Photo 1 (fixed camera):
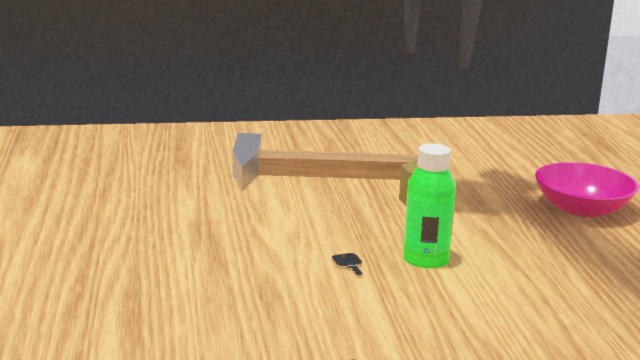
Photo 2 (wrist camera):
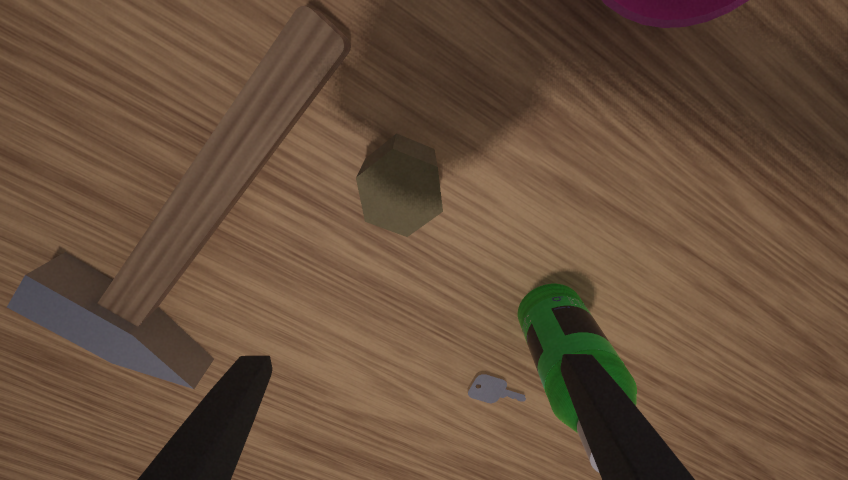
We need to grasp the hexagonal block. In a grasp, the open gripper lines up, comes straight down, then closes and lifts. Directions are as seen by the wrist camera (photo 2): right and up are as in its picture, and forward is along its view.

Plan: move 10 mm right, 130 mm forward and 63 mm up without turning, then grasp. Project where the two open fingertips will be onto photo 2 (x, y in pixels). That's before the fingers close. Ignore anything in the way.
[378, 174] and [498, 175]

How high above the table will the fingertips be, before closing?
10 mm

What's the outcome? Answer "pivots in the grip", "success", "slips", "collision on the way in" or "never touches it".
collision on the way in
